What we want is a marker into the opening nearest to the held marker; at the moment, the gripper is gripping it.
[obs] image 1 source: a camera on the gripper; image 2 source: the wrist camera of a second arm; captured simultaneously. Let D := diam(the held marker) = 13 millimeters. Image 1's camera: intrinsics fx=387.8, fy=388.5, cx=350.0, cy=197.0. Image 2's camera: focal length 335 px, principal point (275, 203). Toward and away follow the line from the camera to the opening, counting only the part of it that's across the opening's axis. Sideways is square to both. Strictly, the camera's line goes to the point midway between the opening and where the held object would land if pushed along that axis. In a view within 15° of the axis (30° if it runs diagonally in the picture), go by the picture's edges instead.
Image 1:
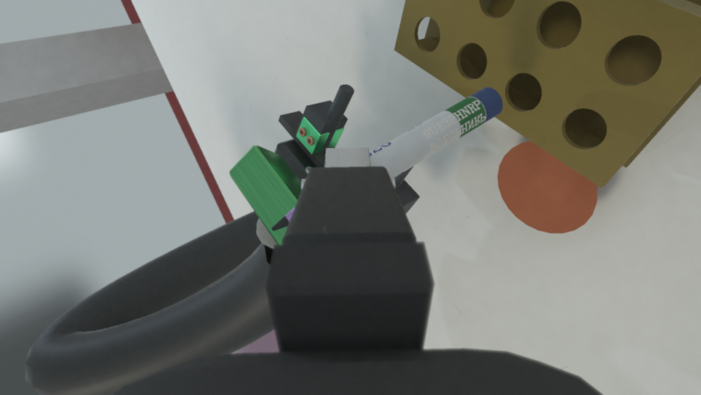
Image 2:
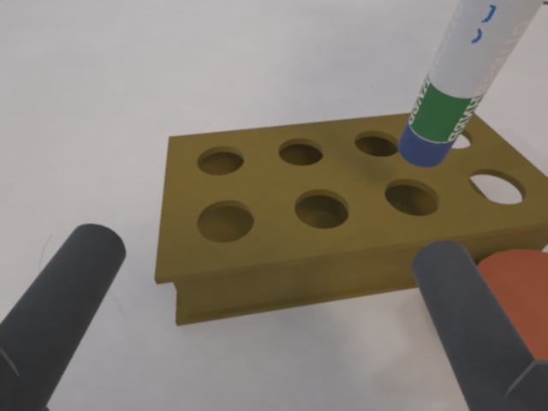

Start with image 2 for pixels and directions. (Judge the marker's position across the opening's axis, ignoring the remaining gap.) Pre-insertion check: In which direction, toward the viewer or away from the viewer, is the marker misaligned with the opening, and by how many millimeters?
Toward the viewer, 2 mm
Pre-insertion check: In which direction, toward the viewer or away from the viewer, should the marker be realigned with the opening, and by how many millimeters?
Away from the viewer, 2 mm
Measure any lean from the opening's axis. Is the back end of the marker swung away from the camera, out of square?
No
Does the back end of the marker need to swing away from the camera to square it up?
Yes
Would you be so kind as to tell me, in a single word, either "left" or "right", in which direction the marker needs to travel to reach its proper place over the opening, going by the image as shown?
right
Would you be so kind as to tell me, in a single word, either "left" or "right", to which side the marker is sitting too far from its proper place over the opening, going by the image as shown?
left
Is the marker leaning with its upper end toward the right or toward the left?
Its upper end is leaning toward the right.
